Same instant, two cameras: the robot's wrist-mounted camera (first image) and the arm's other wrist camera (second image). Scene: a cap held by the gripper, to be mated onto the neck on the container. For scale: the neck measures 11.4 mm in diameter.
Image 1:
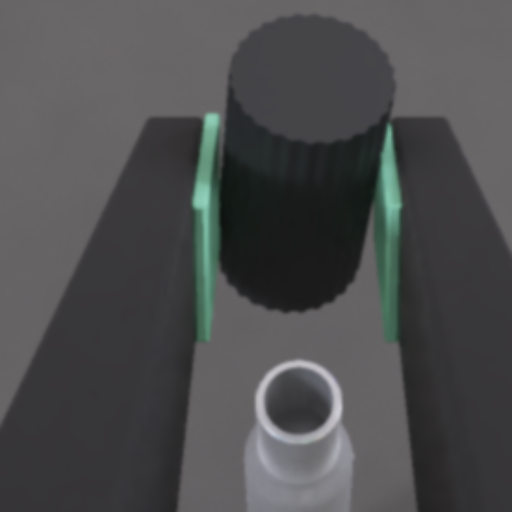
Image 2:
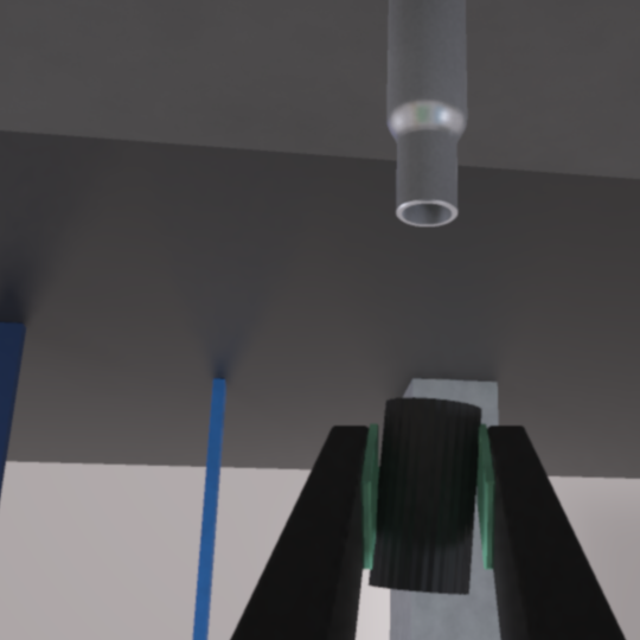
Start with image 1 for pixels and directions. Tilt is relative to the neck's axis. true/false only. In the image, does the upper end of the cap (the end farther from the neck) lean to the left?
false

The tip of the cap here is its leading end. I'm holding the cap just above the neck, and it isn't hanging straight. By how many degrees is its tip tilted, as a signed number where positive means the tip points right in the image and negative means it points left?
-5°

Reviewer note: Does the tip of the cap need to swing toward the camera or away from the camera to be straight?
The tip needs to swing 5° away from the camera.

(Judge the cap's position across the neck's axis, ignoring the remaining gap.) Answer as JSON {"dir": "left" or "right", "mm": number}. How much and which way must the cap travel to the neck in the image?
{"dir": "right", "mm": 1.2}

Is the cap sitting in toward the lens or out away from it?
out

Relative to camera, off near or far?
Far

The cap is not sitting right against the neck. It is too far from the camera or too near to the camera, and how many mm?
Too far from the camera, by 3.3 mm.
